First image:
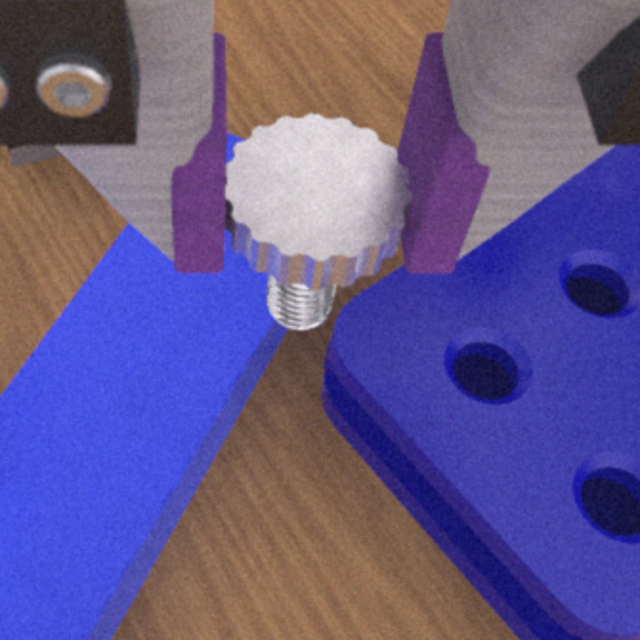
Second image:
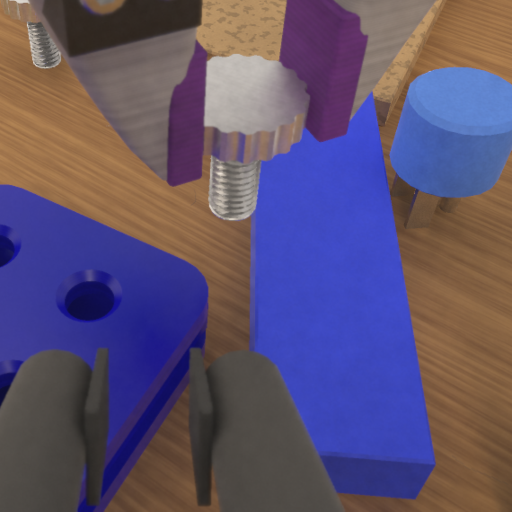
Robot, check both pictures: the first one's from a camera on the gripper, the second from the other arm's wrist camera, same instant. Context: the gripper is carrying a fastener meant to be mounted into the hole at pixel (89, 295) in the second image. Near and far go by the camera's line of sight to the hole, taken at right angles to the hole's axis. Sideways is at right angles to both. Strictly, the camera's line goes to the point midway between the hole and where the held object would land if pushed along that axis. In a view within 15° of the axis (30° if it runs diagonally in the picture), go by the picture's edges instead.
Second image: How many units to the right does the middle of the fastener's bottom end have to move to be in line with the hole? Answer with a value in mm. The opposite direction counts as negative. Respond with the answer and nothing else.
-30.5

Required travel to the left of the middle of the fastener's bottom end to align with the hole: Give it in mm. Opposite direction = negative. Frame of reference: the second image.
30.5

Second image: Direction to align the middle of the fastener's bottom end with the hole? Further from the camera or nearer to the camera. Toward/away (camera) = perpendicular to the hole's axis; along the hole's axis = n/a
nearer
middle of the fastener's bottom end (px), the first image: [298, 303]
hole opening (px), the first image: [488, 365]
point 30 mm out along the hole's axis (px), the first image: [541, 260]
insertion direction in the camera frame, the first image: [0.00, 0.58, 0.82]
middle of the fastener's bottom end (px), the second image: [232, 205]
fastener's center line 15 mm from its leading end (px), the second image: [236, 150]
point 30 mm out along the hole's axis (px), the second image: [76, 194]
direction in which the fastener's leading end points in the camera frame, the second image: [0.01, 0.67, 0.74]
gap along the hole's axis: 15.9 mm
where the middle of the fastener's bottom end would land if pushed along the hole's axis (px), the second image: [227, 256]
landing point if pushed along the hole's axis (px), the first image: [291, 355]

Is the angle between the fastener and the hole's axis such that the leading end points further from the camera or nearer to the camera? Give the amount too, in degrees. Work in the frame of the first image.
0°

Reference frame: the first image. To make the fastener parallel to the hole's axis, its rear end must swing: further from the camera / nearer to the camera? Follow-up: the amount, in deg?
0°
